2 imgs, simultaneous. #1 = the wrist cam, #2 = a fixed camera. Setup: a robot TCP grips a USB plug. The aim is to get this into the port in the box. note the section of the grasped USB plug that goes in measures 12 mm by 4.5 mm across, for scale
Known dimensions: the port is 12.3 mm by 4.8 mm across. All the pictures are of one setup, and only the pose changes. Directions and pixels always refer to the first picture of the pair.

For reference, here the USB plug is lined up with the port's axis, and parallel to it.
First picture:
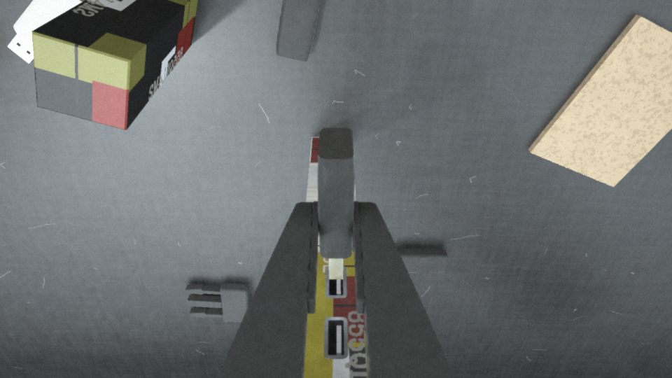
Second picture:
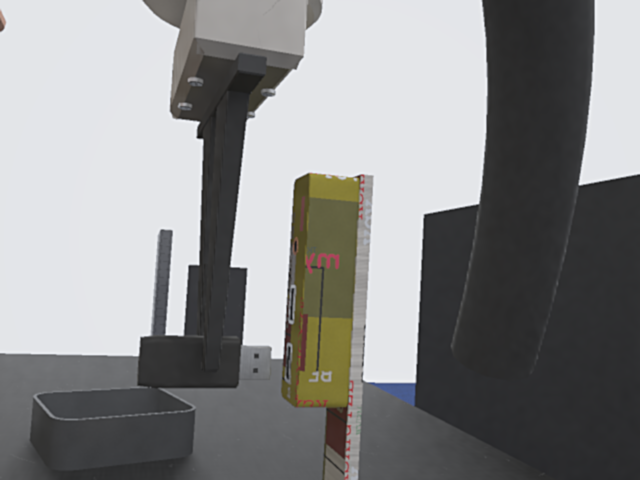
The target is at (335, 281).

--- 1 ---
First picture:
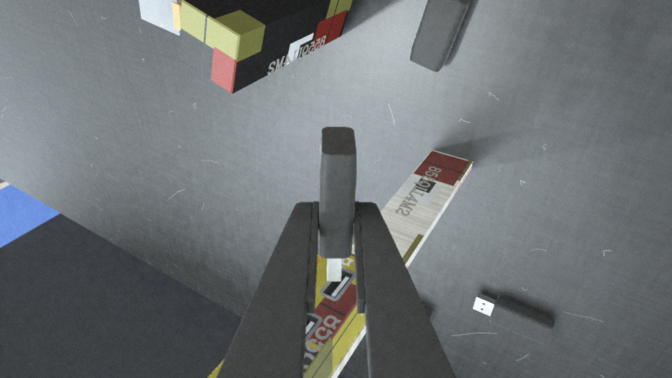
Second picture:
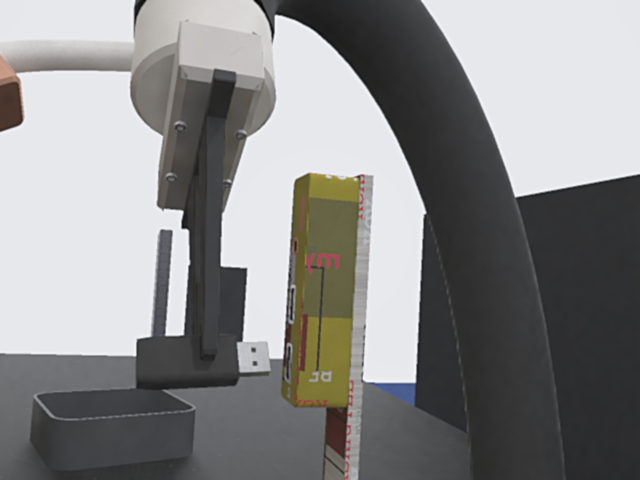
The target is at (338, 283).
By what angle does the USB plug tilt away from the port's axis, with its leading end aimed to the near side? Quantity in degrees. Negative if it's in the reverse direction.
3
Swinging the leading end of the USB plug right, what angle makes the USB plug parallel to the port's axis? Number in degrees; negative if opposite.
1
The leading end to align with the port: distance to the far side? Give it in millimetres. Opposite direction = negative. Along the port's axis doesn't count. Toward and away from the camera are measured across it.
1
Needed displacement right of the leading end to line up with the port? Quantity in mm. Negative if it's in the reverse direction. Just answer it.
2
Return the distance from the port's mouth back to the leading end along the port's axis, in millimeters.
8 mm

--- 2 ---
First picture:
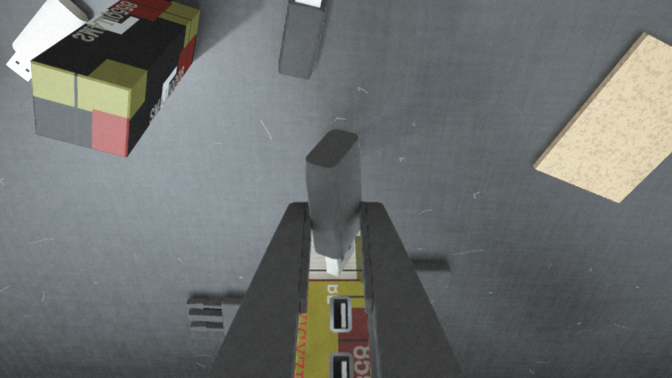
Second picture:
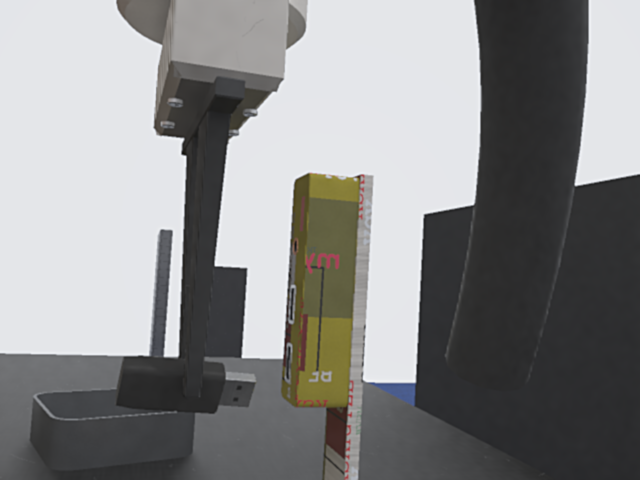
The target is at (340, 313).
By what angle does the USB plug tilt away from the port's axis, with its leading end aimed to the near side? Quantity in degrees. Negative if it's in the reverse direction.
-5
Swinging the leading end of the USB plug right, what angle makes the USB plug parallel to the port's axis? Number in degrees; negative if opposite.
-3
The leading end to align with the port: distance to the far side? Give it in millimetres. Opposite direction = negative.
-10
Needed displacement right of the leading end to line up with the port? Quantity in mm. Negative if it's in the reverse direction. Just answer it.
0
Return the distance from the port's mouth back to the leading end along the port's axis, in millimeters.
14 mm

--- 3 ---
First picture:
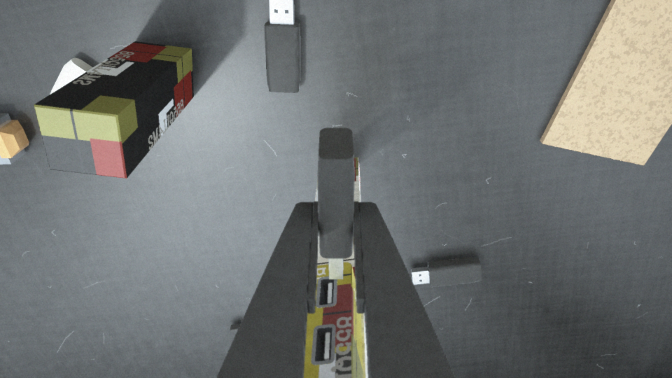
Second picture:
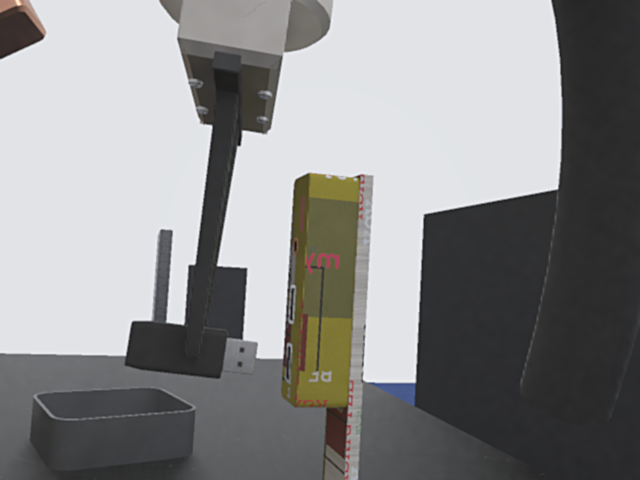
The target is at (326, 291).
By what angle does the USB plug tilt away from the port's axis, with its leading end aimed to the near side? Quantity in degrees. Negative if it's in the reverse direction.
-7
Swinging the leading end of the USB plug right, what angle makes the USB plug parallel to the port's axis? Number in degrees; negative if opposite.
10
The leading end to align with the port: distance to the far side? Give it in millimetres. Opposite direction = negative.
2
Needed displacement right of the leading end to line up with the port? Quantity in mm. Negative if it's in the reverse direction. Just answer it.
-5
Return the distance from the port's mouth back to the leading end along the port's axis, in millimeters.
11 mm

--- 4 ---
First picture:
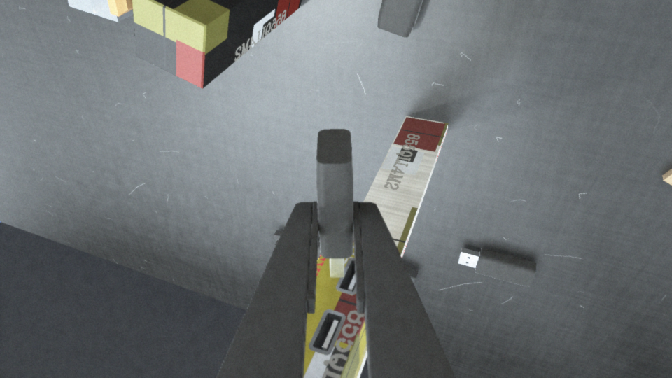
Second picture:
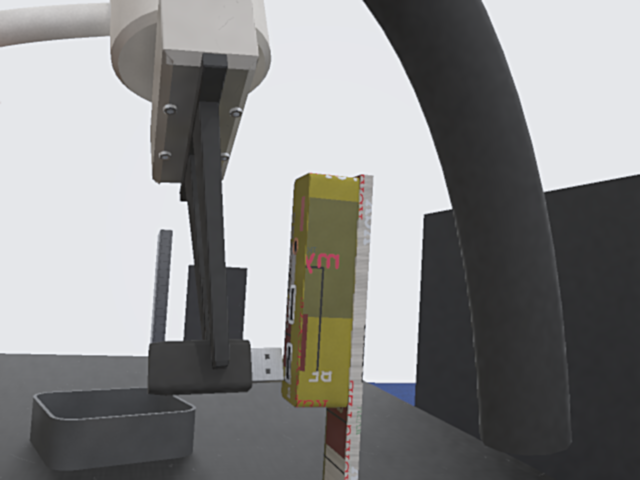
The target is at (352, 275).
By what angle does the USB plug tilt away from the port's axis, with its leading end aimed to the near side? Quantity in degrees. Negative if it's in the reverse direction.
2
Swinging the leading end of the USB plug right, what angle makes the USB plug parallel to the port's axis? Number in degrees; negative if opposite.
1
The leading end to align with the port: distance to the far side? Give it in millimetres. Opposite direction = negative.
-2
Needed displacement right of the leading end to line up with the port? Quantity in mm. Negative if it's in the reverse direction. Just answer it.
5
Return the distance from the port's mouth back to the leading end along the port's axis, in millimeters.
4 mm
